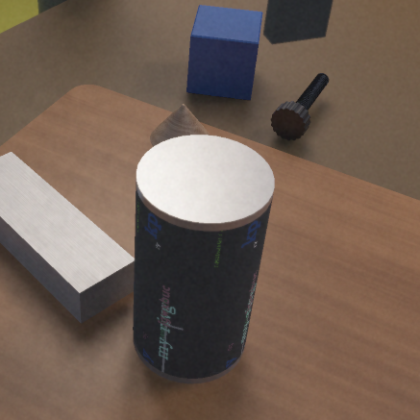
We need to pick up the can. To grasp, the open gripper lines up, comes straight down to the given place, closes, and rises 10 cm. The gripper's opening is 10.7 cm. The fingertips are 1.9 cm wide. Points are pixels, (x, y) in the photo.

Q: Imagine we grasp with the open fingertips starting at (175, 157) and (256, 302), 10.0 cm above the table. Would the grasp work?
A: Yes
